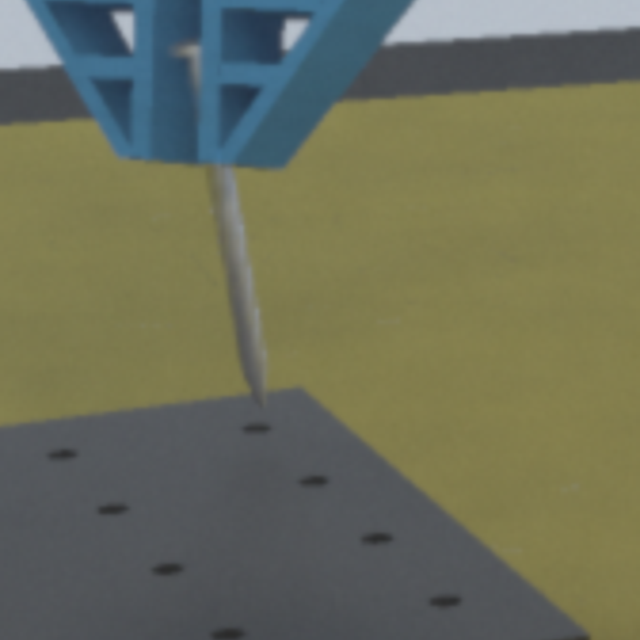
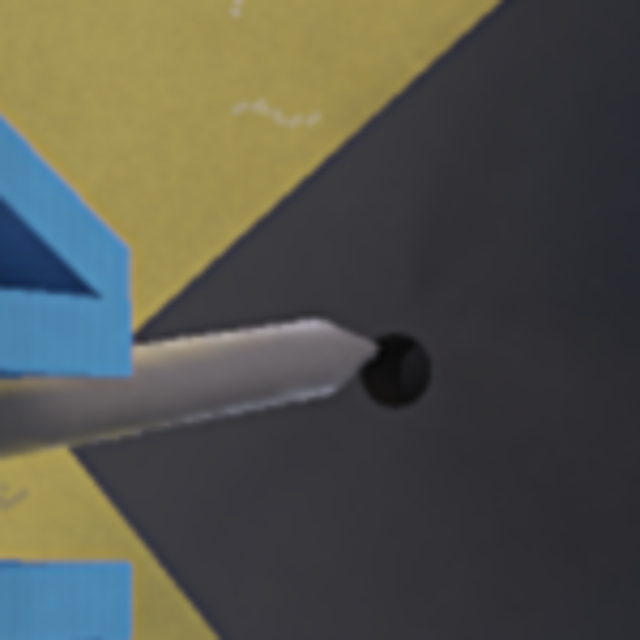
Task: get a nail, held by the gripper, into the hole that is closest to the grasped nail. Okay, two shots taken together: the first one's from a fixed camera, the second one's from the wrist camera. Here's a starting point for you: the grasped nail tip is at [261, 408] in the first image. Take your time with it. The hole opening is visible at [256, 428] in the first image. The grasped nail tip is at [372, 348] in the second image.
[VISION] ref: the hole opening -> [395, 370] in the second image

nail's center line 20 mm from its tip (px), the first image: [231, 241]
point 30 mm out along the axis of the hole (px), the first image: [243, 178]
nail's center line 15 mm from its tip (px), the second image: [182, 381]
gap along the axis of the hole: 0.0026 m
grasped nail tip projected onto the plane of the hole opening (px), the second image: [400, 351]
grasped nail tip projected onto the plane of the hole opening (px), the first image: [263, 429]
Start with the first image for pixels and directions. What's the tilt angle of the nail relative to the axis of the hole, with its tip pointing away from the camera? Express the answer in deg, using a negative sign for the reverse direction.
-3.6
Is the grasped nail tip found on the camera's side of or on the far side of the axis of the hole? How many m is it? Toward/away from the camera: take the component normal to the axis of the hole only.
0.0006 m to the camera's side
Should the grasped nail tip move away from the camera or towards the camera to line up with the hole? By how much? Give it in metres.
0.0006 m away
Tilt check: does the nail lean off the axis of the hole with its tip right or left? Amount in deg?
7.0 degrees right
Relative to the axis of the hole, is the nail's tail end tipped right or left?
left
